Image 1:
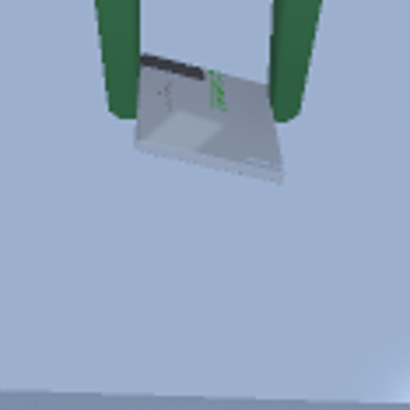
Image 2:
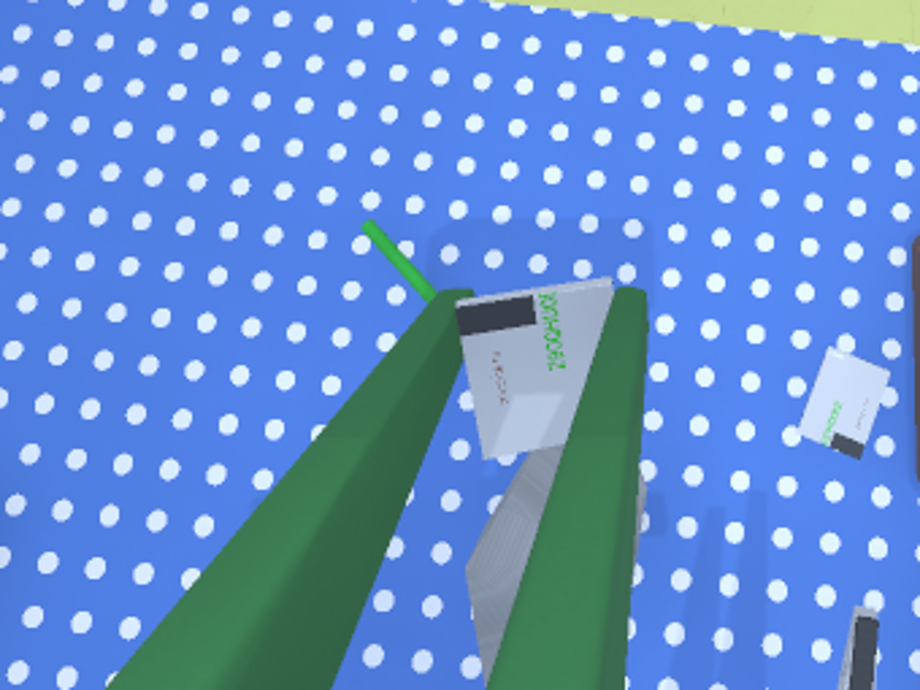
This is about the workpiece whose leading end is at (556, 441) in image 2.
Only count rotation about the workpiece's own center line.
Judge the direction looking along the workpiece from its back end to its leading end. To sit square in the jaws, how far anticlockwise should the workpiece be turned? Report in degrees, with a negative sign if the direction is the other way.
-14
